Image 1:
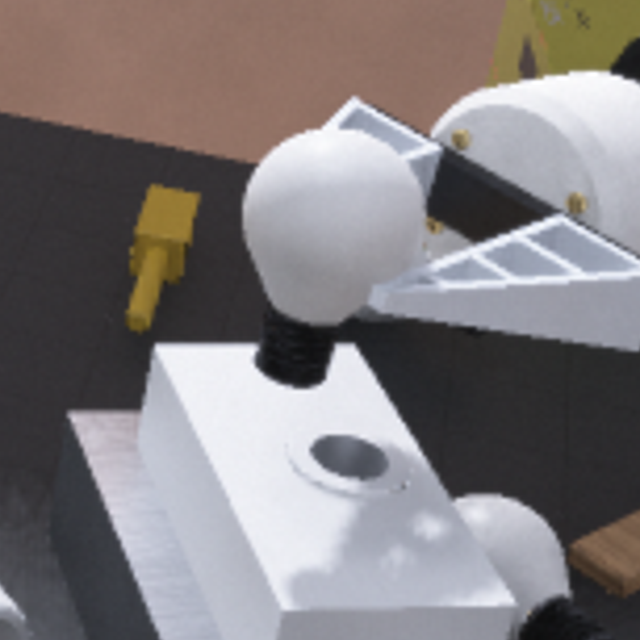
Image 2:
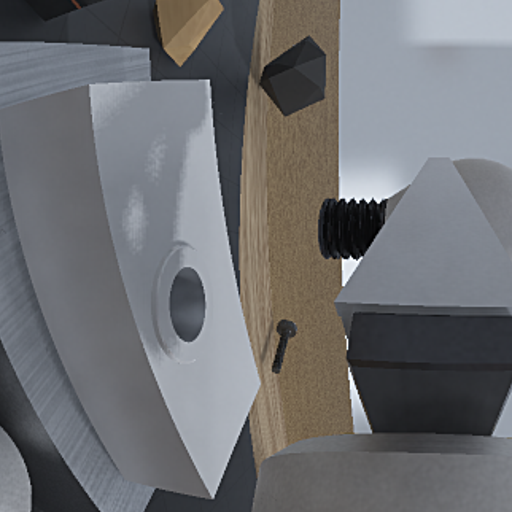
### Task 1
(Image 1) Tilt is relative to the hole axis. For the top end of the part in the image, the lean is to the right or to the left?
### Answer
right
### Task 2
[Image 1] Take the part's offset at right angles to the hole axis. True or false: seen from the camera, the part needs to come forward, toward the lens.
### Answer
False
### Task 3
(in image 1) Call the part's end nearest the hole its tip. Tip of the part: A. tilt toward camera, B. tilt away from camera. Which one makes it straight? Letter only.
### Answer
B
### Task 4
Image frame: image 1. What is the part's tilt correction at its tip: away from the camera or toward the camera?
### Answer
The tip needs 4° away from the camera.
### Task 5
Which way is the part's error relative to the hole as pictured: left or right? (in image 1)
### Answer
Left
